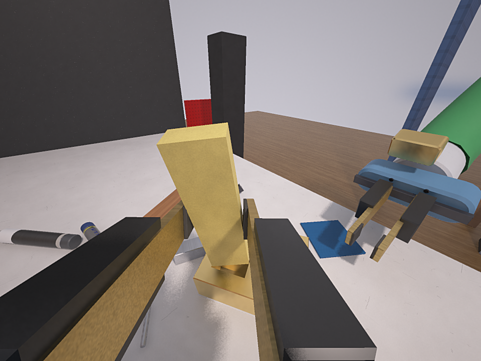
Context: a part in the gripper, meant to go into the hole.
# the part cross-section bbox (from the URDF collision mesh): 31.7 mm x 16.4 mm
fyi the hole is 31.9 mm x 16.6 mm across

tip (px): (230, 255)
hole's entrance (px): (230, 263)
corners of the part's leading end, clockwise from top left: (214, 248), (248, 246), (248, 263), (212, 266)
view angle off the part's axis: 29.5°
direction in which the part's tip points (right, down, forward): [0.12, 0.77, 0.63]
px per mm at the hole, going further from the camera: 1.0
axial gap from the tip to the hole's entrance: 0.0109 m
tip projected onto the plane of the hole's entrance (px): (231, 262)
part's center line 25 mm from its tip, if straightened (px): (228, 238)

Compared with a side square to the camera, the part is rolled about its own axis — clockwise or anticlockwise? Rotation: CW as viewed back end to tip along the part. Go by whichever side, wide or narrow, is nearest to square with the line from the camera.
clockwise

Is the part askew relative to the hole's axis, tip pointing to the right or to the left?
right

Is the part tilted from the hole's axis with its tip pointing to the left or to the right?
right

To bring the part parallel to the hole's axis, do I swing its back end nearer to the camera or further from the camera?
further

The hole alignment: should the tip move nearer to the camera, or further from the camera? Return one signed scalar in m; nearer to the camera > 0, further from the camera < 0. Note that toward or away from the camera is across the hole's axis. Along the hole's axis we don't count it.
0.0013

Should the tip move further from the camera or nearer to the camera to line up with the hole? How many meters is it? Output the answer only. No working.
0.0013 m nearer

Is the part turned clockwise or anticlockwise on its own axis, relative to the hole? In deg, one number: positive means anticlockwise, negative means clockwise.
18.7

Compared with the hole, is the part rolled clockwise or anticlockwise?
anticlockwise
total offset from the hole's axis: 0.0015 m
